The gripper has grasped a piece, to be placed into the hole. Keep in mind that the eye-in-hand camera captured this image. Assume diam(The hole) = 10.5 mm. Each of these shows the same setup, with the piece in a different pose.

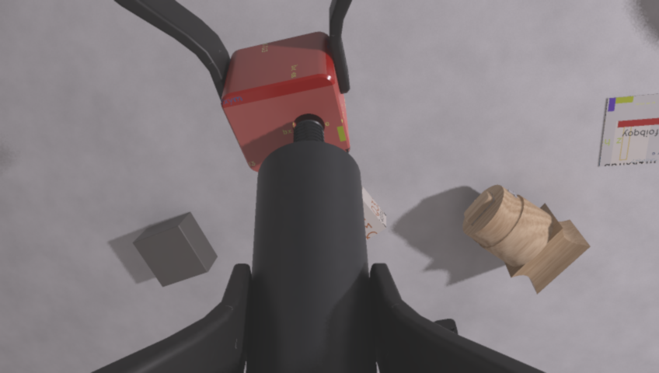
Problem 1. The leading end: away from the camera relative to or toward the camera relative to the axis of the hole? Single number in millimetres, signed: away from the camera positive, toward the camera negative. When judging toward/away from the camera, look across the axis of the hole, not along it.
0

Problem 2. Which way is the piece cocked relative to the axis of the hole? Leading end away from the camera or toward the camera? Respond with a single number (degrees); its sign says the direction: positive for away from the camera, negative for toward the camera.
0
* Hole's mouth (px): (308, 126)

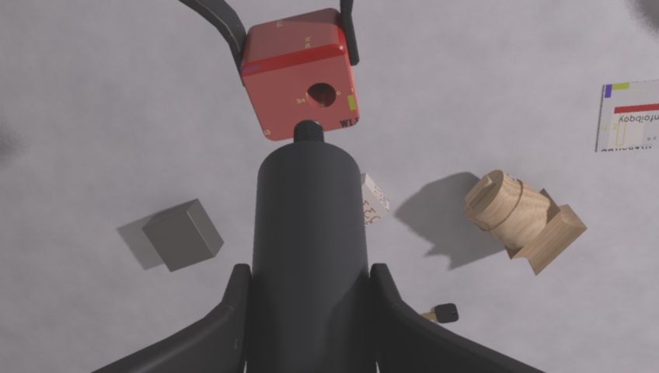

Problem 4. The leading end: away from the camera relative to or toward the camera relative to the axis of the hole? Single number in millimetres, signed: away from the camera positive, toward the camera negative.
1

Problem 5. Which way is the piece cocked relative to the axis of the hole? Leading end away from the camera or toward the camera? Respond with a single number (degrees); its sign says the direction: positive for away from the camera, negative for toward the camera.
0
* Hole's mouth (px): (321, 95)

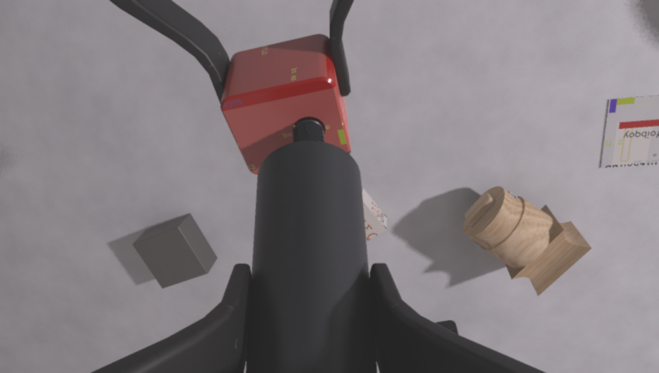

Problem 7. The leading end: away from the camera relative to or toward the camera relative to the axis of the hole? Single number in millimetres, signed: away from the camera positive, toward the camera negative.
0

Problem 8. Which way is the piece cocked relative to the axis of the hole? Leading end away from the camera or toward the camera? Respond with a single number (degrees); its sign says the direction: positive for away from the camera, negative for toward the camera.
0
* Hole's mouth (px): (309, 130)

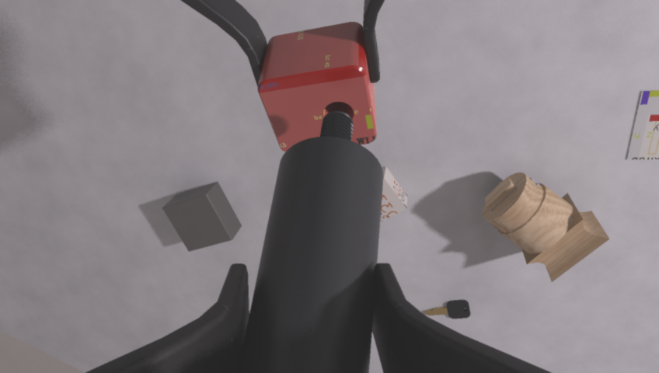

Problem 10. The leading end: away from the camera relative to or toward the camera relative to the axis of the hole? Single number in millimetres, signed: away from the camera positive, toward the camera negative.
-7

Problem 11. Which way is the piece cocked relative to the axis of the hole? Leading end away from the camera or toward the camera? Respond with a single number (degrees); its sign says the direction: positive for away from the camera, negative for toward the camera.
0
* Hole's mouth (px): (338, 113)

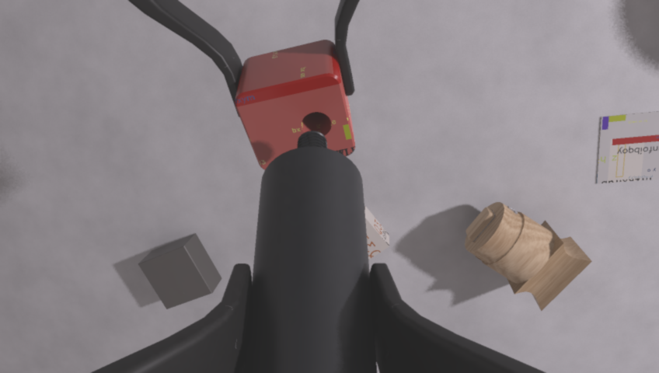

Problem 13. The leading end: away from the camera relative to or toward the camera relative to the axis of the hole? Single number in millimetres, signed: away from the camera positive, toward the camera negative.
0

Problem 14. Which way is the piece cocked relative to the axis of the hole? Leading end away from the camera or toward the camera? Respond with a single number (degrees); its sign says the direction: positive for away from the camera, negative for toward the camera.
0
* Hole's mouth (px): (316, 125)

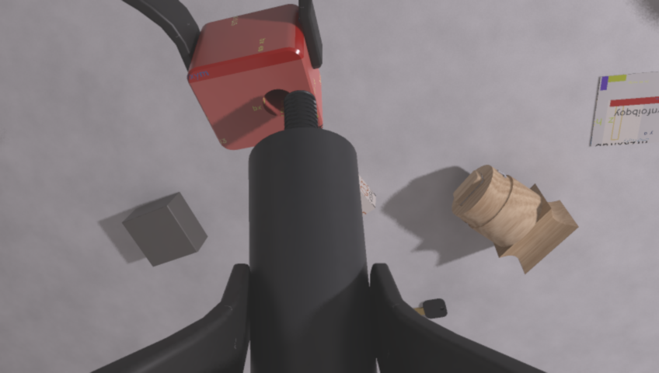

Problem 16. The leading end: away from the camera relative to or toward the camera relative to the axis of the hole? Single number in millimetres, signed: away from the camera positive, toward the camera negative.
-6

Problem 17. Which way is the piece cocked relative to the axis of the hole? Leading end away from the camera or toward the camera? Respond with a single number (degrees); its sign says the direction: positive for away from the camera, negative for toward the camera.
-9
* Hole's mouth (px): (279, 103)

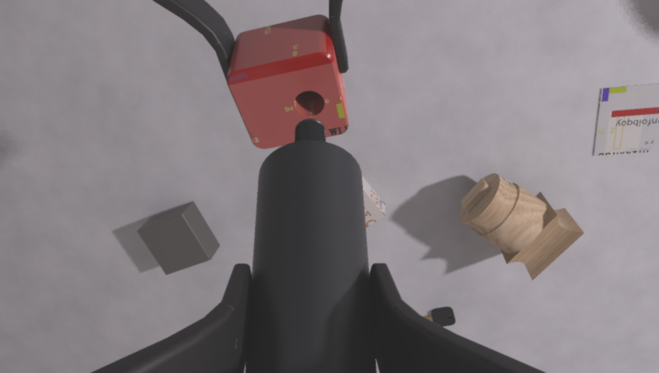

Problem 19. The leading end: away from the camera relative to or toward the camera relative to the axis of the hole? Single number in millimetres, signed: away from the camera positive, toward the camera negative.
0

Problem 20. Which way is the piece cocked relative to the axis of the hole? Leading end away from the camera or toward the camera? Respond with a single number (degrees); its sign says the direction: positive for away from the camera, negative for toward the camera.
0
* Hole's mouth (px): (309, 103)

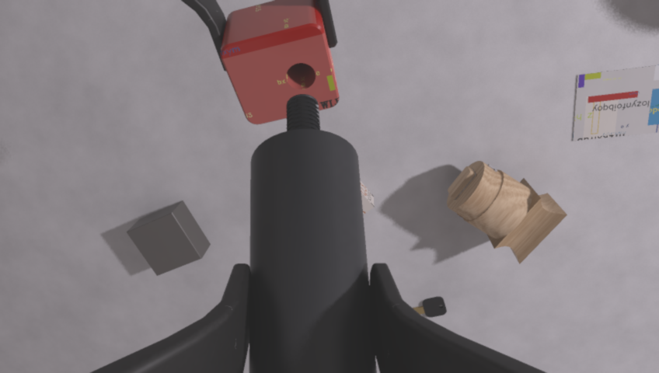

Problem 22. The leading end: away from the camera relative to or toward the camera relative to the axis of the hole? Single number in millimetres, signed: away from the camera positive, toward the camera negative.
-6

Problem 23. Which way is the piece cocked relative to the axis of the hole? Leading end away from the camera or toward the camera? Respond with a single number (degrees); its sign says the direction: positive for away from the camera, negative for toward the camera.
-11
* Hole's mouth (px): (300, 76)
